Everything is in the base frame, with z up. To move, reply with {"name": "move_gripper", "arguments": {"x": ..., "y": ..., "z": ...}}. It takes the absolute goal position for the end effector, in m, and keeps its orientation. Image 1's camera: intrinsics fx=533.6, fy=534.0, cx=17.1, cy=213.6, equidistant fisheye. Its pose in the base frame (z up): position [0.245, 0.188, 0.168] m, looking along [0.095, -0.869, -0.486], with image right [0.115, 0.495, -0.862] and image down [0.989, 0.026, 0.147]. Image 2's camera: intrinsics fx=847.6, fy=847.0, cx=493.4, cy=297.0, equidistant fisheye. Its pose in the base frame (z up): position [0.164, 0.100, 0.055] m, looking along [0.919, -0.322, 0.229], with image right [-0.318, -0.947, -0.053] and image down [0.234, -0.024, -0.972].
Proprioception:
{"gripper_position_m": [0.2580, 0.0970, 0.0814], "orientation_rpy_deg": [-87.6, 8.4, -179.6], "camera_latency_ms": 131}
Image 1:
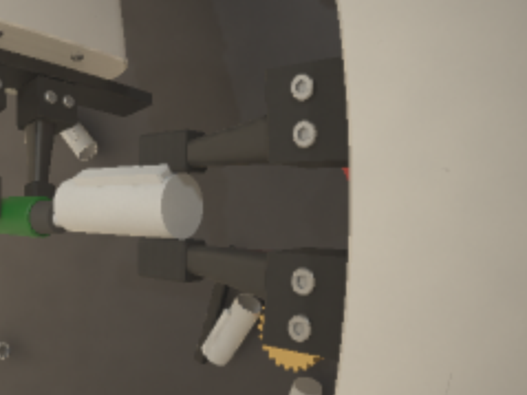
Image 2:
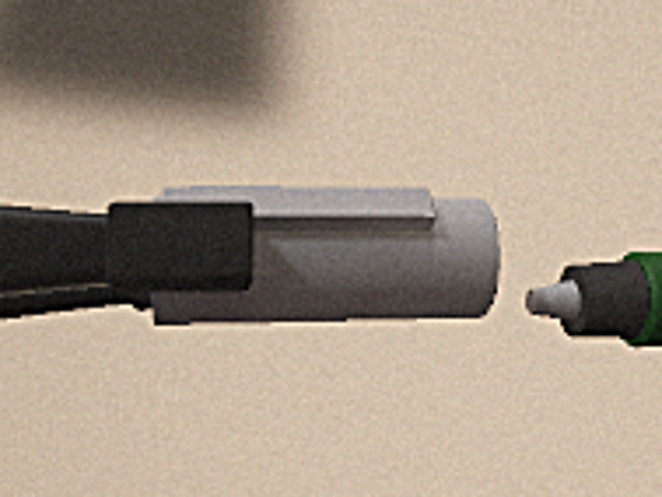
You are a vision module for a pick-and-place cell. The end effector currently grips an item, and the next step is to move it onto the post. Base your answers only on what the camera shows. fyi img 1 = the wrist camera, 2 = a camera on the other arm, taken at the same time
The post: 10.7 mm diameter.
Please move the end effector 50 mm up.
{"name": "move_gripper", "arguments": {"x": 0.2580, "y": 0.0970, "z": 0.1314}}
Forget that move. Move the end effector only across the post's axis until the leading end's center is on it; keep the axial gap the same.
{"name": "move_gripper", "arguments": {"x": 0.2627, "y": 0.0968, "z": 0.0768}}
